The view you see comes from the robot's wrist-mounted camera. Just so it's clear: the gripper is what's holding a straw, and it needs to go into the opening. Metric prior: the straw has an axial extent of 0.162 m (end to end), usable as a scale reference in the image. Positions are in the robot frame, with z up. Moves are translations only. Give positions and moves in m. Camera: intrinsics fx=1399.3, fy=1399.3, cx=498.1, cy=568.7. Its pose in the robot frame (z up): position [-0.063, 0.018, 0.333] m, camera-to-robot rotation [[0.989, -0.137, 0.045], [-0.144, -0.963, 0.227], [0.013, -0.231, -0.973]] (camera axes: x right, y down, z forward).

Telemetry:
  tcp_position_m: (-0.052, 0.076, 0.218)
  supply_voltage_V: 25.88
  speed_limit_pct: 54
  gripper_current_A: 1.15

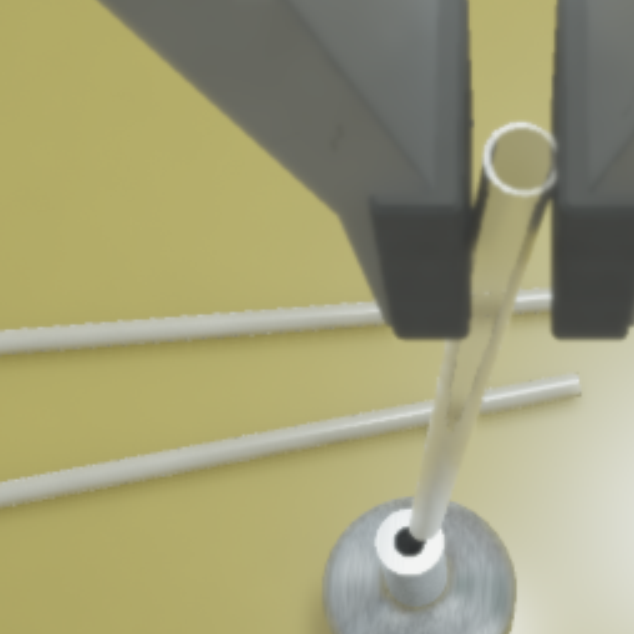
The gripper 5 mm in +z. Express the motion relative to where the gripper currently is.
(0.000, 0.000, 0.005)
